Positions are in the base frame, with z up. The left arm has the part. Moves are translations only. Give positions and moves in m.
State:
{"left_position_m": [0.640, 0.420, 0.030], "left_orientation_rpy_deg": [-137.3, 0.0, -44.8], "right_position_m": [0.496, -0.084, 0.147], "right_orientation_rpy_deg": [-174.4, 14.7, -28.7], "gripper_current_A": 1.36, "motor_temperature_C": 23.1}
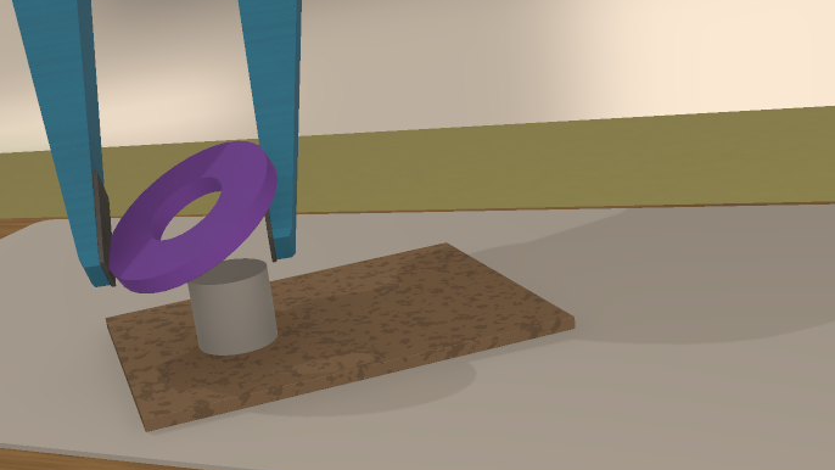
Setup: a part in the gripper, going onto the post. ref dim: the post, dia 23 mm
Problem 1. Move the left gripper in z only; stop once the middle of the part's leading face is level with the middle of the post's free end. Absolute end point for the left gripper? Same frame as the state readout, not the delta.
[0.640, 0.420, 0.015]
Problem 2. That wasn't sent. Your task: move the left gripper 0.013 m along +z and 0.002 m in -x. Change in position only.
[-0.002, 0.000, 0.013]
